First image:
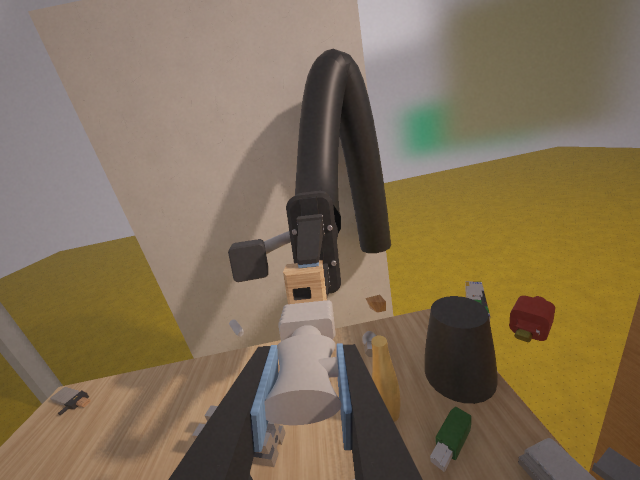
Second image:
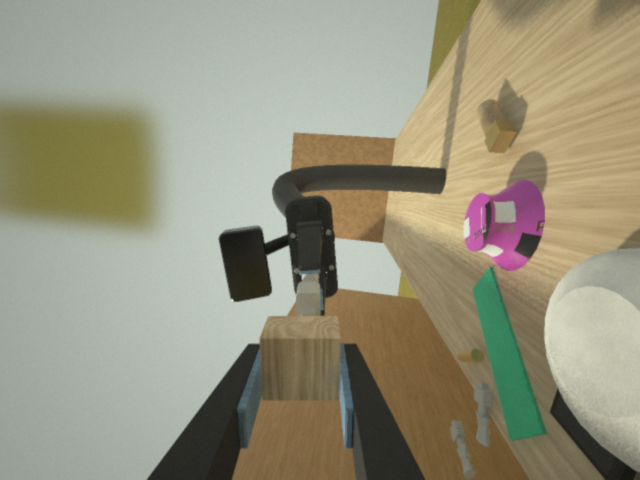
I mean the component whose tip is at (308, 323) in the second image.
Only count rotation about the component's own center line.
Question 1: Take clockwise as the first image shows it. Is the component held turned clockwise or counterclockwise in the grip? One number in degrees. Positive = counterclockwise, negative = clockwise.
5
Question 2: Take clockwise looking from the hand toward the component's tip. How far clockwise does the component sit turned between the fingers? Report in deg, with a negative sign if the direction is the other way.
-5
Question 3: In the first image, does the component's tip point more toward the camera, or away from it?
away
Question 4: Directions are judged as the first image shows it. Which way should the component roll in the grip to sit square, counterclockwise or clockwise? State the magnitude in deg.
5 degrees clockwise
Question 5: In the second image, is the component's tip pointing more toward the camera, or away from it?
toward
